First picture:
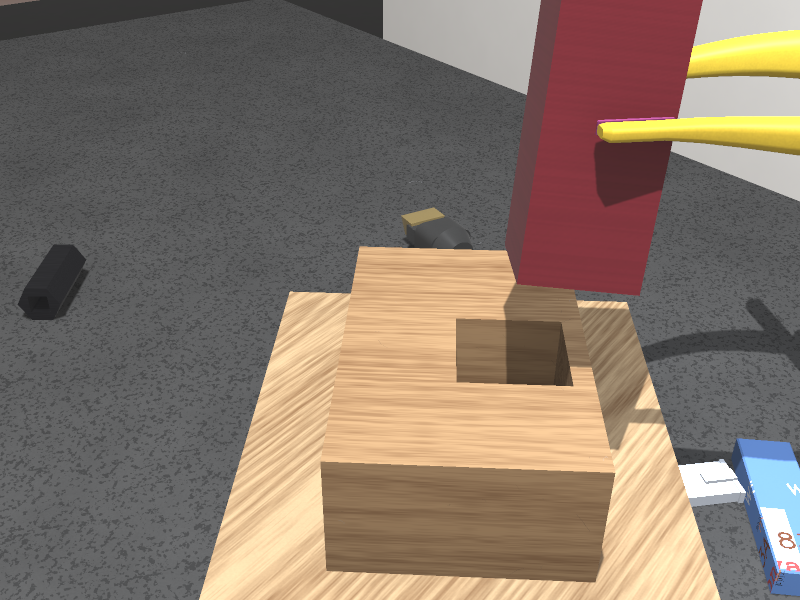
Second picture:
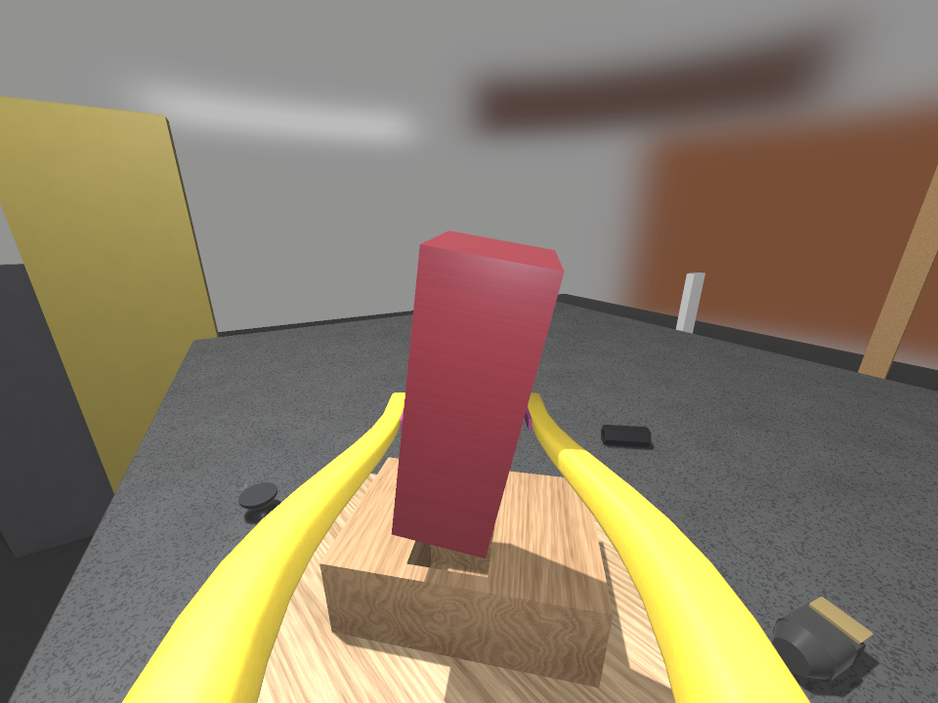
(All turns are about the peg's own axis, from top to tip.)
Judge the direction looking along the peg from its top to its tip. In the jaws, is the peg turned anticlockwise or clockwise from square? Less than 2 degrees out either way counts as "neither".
Clockwise
